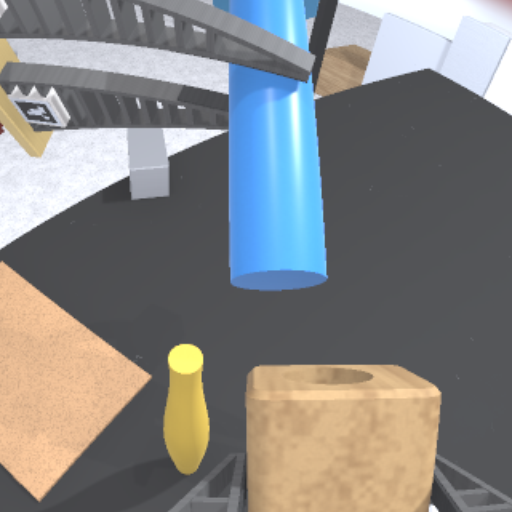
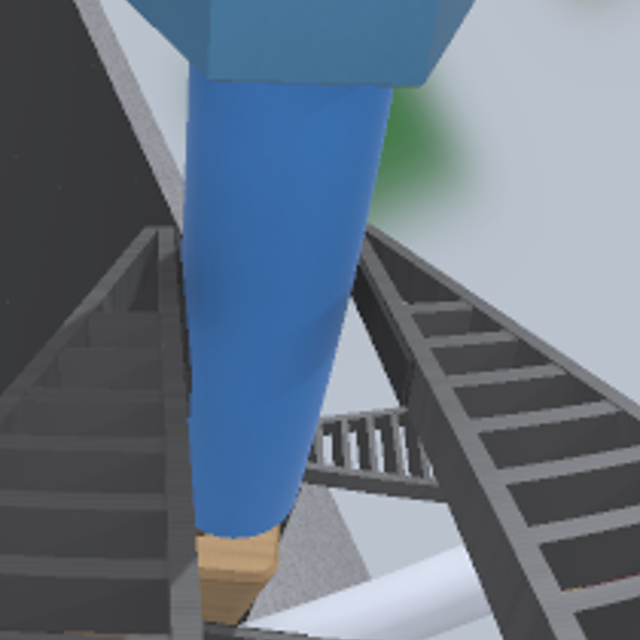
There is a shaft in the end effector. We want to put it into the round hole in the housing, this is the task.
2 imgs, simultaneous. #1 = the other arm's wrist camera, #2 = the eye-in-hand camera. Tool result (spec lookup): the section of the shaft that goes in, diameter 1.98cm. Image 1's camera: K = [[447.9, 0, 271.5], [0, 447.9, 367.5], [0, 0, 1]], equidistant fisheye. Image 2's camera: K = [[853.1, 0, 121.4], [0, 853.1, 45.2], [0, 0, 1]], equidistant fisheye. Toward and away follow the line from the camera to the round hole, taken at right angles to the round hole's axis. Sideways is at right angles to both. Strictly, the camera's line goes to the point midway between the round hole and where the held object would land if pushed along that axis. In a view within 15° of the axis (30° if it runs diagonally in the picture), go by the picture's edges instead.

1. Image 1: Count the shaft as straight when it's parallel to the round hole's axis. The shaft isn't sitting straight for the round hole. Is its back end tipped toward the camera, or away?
Away
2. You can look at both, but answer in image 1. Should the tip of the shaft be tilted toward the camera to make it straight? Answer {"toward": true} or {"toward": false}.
{"toward": false}
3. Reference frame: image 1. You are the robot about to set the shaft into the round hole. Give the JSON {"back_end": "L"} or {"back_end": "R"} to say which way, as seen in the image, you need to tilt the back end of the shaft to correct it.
{"back_end": "R"}
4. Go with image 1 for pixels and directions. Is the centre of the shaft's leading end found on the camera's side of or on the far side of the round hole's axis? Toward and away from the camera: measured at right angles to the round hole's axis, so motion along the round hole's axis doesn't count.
camera's side
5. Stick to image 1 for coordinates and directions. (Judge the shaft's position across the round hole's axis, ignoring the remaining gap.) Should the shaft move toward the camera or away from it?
away
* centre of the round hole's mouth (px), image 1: (327, 375)
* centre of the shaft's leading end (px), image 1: (278, 281)
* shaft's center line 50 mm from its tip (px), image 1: (270, 82)
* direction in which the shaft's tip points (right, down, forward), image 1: [0.04, 1.00, -0.02]
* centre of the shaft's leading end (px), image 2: (234, 483)
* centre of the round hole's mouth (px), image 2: (190, 488)
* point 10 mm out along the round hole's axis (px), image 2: (204, 459)
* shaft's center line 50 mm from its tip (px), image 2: (269, 258)
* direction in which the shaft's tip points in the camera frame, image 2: [0.01, 0.86, 0.51]
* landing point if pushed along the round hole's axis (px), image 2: (202, 540)
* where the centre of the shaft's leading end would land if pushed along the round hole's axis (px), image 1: (278, 377)
